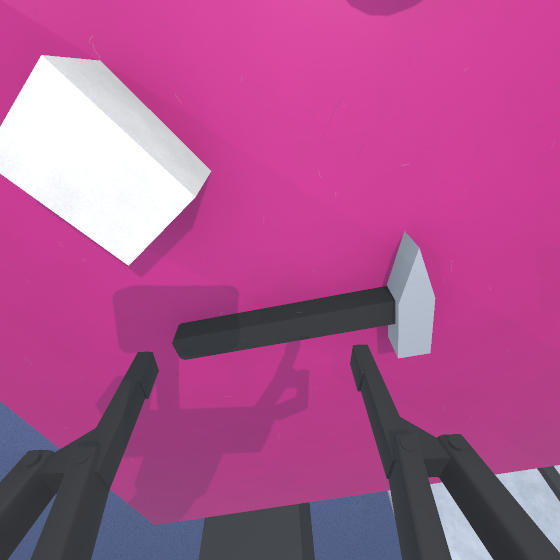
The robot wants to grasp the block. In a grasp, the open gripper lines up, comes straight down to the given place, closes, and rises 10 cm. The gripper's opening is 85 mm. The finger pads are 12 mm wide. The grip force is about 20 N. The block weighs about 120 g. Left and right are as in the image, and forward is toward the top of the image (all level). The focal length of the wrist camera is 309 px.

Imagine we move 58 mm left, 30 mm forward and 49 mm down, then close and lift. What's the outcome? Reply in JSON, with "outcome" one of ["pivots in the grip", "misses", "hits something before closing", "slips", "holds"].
{"outcome": "slips"}
